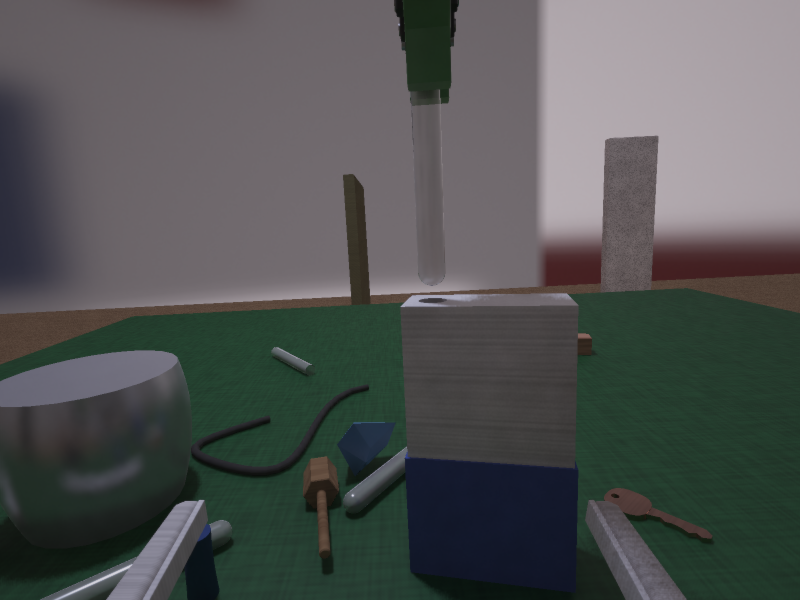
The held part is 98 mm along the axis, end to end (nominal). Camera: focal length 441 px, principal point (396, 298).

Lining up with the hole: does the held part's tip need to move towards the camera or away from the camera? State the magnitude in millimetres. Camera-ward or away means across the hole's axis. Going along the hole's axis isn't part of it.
Can't tell exactly from this view: somewhere between 9.0 mm towards and 2.0 mm away. I'd look again from closer, or from another side.

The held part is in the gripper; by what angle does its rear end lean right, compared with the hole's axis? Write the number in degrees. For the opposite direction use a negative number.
0

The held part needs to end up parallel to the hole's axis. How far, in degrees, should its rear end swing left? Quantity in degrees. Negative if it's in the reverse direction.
0
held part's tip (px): (432, 285)
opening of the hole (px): (432, 300)
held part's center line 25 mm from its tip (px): (430, 224)
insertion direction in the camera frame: [0.05, 0.98, 0.17]
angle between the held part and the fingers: 0°
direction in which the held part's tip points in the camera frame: [0.05, 0.98, 0.17]
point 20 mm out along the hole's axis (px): (431, 252)
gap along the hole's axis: 6.4 mm
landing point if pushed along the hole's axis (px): (432, 300)
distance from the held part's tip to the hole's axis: 0.0 mm
